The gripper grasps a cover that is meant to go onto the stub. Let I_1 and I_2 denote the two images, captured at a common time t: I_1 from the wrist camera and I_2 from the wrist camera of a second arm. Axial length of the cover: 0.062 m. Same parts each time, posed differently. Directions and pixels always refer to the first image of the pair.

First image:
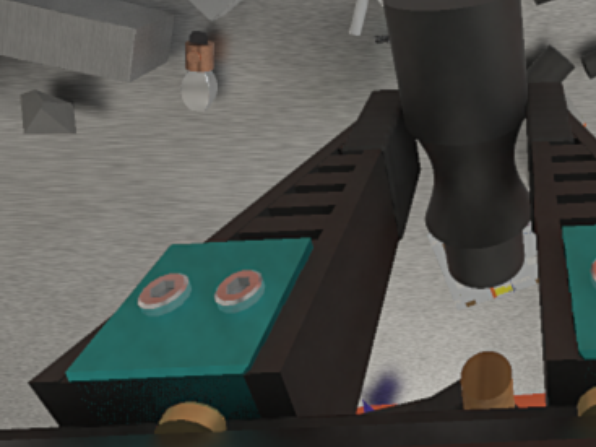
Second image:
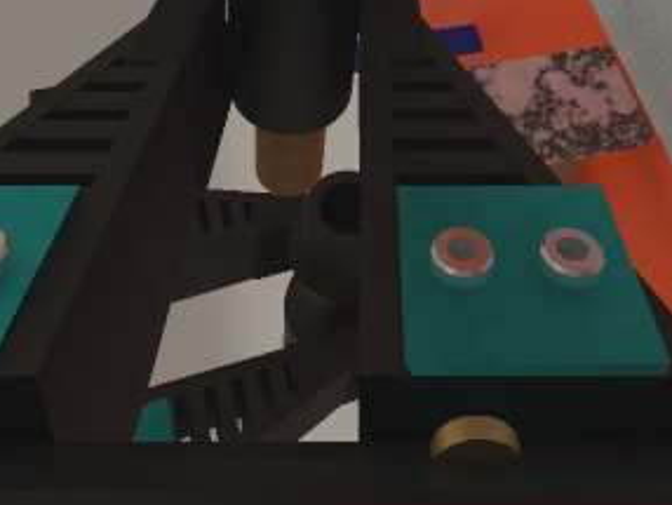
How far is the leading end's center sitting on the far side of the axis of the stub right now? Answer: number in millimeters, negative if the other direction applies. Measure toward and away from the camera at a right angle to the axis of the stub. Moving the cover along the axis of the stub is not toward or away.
12.4
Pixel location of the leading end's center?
(486, 259)
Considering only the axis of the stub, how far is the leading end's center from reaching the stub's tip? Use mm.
20.3 mm

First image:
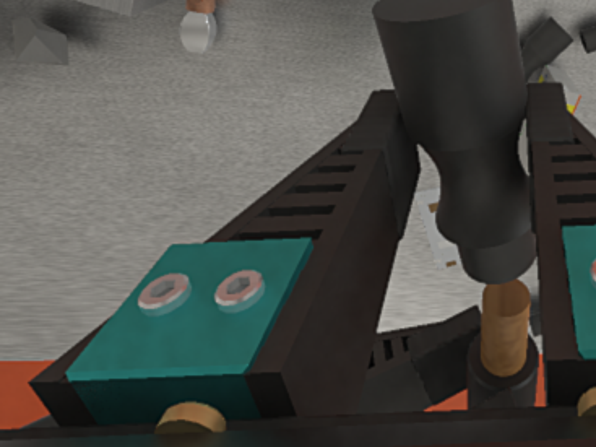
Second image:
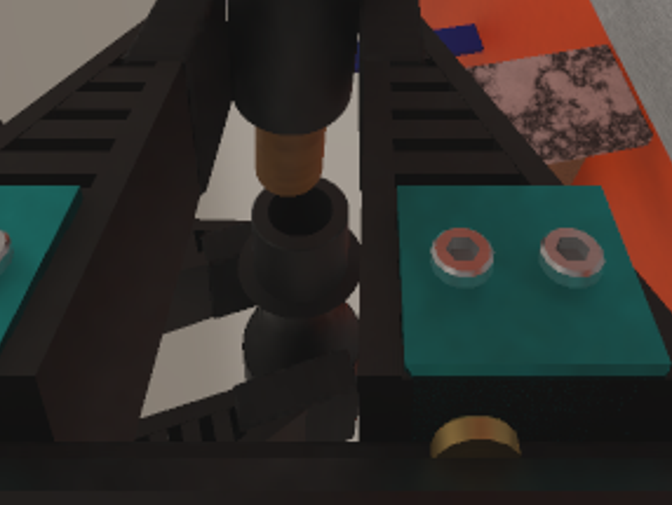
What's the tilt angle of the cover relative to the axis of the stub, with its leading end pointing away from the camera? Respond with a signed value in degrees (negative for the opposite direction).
1
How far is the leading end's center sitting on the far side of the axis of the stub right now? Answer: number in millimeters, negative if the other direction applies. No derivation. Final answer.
1.7
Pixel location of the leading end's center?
(499, 253)
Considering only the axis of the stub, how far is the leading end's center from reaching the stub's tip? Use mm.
11.3 mm

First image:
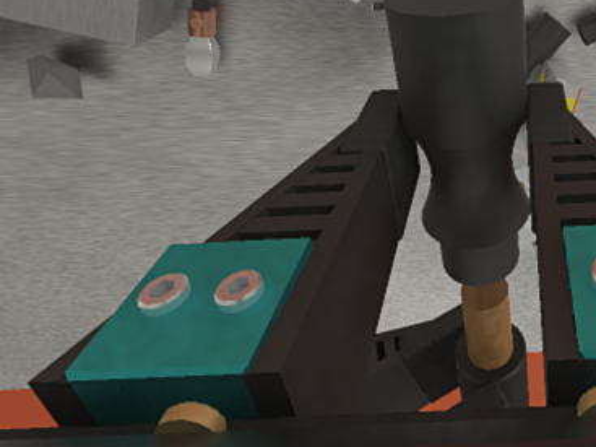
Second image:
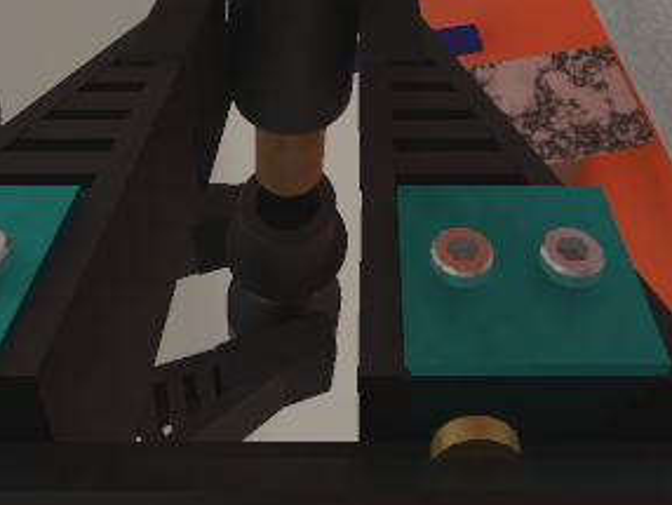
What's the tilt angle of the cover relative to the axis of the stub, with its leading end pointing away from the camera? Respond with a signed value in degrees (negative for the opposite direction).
0
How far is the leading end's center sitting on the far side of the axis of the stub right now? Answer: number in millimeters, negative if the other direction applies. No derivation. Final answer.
0.0
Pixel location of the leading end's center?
(481, 256)
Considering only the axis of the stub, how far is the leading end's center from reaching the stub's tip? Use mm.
10.6 mm

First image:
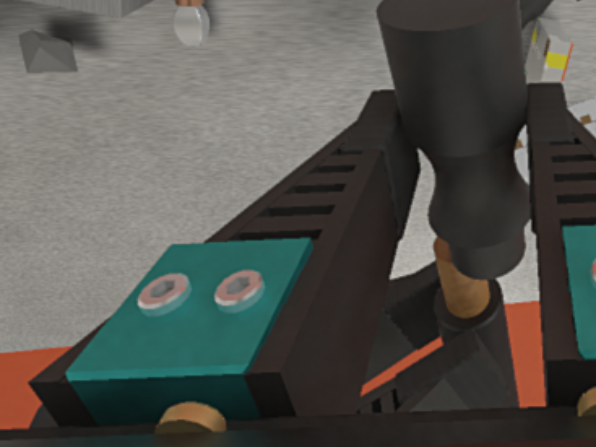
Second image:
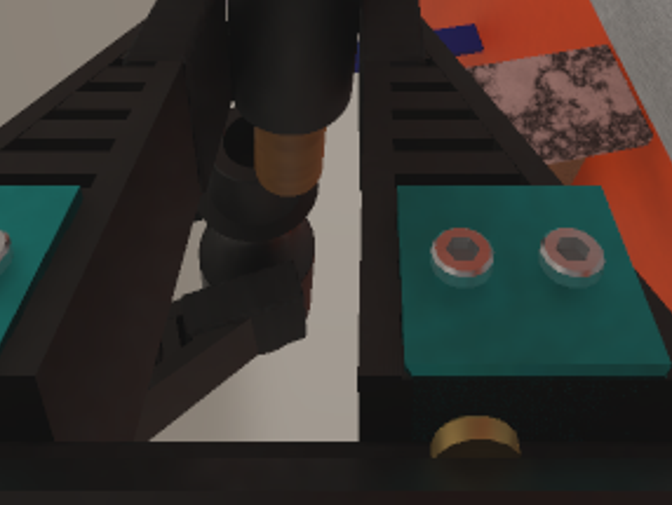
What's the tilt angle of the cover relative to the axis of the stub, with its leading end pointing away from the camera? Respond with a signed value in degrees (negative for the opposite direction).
0
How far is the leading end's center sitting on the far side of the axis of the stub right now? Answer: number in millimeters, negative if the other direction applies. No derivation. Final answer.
-5.3
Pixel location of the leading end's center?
(488, 248)
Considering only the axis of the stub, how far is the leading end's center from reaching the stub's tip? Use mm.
1.6 mm
